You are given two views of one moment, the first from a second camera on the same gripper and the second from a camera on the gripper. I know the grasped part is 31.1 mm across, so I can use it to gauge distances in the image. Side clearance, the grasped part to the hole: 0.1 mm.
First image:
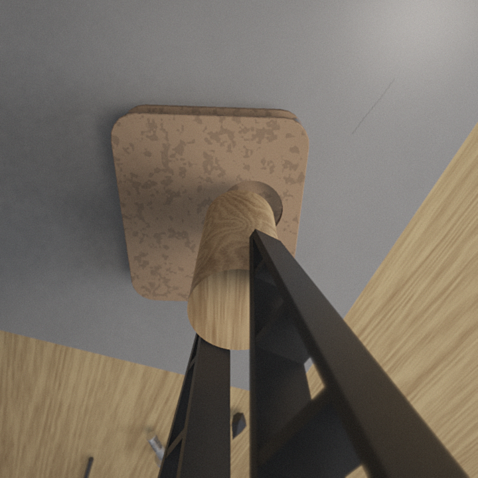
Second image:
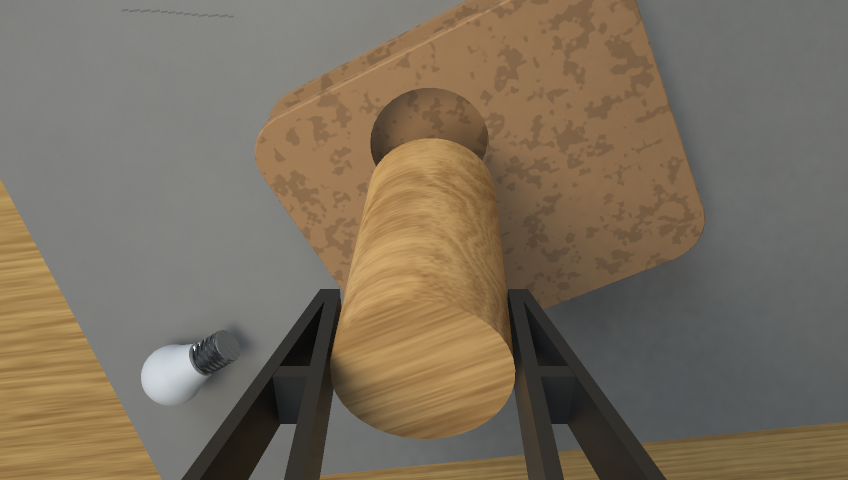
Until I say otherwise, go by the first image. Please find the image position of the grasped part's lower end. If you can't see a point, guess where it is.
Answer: (239, 222)

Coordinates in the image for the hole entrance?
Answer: (251, 210)

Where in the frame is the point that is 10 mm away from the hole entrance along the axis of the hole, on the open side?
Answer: (251, 219)

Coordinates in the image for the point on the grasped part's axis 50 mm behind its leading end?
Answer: (238, 288)

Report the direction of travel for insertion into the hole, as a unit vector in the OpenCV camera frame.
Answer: [0.01, -0.51, 0.86]

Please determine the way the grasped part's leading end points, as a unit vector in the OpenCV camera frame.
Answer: [0.01, -0.48, 0.88]

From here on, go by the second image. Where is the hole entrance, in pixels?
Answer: (429, 145)

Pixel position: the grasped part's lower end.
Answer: (431, 196)

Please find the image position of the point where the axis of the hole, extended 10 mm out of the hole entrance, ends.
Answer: (429, 161)

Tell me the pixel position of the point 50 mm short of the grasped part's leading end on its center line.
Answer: (424, 328)

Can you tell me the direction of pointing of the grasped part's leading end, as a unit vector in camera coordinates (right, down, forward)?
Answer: [0.04, -0.54, 0.84]

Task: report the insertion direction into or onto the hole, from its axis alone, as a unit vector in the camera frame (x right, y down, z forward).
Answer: [0.00, -0.52, 0.85]

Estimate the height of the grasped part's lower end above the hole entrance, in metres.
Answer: 0.0174 m

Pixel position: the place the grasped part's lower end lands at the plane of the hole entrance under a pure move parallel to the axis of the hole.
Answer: (431, 166)

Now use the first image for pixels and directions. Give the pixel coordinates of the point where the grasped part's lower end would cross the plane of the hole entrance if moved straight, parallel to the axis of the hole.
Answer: (239, 205)

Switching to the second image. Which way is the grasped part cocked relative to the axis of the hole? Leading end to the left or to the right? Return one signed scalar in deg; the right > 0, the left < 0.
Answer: 2

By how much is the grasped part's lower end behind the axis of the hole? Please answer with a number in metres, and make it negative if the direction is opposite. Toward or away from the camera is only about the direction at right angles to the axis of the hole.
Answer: 0.0061

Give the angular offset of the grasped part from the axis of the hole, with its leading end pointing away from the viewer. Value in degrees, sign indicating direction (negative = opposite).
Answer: -1

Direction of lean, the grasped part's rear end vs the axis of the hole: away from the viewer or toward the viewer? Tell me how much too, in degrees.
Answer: Away, 1°

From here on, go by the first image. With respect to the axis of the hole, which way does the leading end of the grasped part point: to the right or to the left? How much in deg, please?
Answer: 0°

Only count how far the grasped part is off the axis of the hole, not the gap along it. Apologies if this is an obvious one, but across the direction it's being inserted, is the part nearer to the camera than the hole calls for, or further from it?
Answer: nearer

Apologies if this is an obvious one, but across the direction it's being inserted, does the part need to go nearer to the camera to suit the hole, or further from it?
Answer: further
